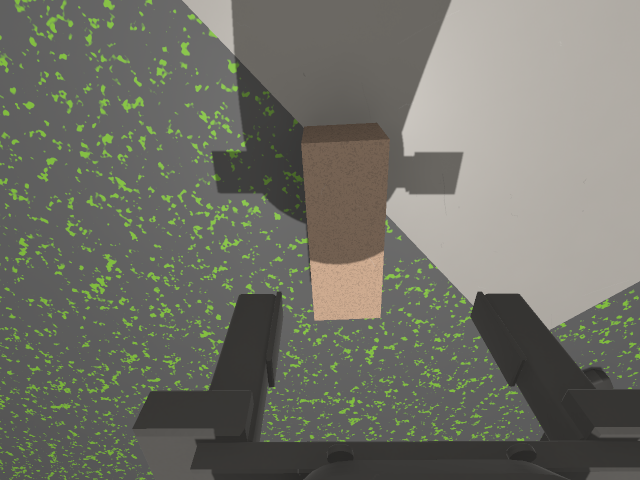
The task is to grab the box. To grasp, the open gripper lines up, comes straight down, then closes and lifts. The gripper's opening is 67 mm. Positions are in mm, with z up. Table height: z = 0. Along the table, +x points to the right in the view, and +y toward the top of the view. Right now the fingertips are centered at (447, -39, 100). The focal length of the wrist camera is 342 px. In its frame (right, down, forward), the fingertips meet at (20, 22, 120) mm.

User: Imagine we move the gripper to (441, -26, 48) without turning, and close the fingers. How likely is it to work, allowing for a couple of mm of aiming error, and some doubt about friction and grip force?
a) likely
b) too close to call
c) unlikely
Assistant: c
